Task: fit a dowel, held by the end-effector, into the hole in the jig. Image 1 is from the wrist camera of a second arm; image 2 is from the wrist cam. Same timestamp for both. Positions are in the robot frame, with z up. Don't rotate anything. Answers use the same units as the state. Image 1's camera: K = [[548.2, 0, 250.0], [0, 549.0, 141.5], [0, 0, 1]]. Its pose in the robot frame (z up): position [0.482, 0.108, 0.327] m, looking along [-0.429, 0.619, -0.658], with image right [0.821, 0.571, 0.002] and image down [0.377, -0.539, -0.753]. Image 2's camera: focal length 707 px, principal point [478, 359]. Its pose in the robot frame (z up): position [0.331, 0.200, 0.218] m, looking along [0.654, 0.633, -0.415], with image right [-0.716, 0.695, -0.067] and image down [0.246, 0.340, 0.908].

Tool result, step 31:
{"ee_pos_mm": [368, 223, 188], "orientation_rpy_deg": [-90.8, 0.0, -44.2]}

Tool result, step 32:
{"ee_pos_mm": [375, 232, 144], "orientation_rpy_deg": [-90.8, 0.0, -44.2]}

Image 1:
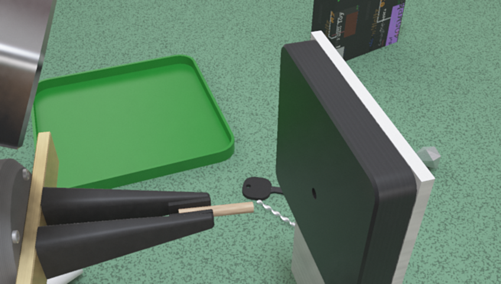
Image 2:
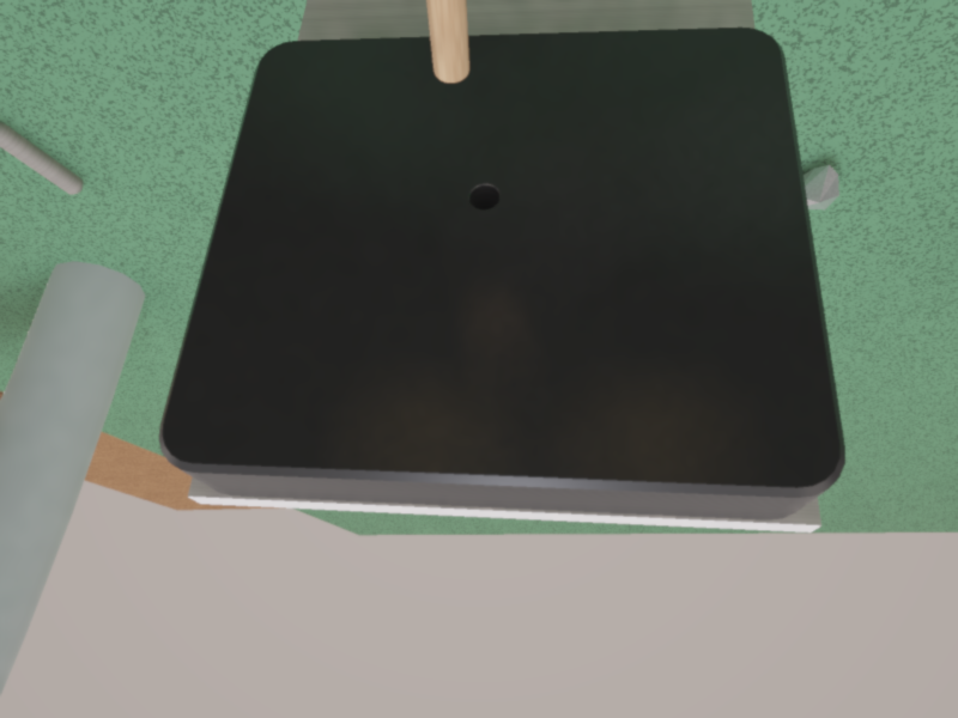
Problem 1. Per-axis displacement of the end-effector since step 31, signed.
[7, 9, -44]
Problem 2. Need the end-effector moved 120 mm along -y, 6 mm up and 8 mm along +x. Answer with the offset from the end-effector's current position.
[8, -120, 6]
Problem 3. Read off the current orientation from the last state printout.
[-90.8, 0.0, -44.2]
